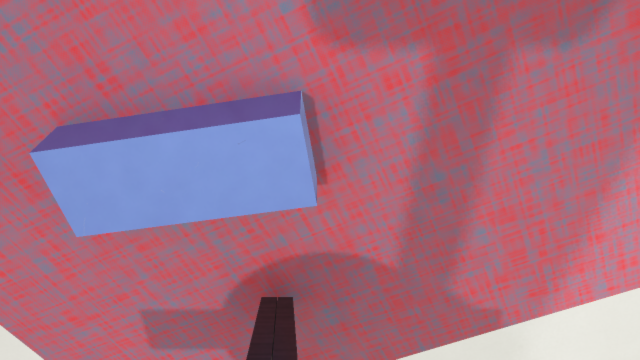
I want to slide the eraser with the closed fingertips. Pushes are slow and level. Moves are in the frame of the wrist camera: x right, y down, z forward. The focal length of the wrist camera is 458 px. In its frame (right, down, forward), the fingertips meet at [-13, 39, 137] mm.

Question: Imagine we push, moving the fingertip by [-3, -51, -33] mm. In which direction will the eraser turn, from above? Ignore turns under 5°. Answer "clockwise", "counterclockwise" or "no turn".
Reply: counterclockwise

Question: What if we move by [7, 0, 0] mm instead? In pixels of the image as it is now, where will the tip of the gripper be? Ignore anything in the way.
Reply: [300, 308]

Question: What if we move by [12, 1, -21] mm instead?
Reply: [315, 335]
